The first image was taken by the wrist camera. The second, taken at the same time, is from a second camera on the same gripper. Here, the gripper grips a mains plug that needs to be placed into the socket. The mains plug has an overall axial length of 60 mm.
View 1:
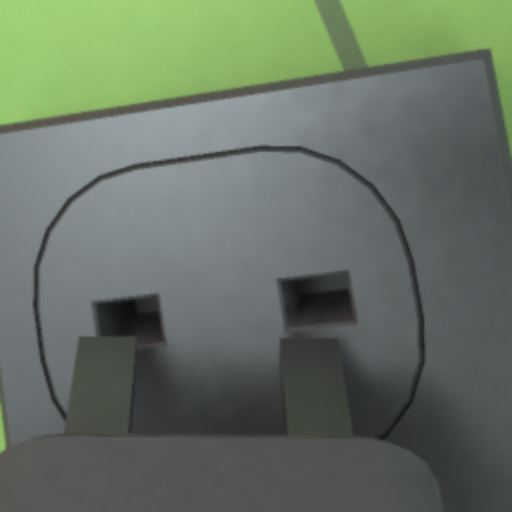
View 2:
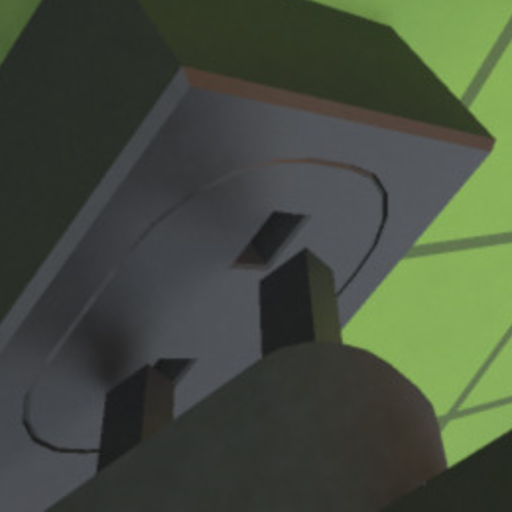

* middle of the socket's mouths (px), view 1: (221, 312)
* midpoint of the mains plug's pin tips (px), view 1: (207, 347)
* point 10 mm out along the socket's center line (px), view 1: (205, 335)
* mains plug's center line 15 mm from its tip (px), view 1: (208, 464)
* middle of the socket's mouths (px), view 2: (213, 314)
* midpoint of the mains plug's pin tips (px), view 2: (215, 330)
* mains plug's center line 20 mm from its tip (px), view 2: (213, 503)
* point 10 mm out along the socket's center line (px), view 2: (258, 394)
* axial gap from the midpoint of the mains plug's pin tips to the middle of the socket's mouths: 3 mm
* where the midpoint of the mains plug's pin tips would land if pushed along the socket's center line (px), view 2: (201, 304)
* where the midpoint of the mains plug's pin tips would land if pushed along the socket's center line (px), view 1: (212, 339)

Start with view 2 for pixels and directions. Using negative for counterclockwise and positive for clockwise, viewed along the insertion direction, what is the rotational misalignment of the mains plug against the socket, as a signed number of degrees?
+12°

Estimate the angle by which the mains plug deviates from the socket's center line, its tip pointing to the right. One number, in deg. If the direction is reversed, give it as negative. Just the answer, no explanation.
21

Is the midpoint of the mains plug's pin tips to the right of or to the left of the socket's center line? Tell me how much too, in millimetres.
left, 1 mm

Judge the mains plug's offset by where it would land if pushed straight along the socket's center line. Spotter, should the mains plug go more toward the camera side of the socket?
No

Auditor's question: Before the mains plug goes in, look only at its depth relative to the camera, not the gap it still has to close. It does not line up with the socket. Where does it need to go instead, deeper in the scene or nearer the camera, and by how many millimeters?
Deeper in the scene, 3 mm

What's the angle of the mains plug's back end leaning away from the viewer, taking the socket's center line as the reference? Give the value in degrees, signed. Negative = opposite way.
-23

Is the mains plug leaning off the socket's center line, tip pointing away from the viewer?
yes

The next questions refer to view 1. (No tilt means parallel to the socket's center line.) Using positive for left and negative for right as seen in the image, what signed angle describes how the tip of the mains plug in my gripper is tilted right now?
9°

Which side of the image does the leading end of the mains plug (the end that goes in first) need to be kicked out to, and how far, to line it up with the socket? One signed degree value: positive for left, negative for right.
-9°

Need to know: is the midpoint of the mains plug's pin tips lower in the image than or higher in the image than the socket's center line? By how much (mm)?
lower, 3 mm
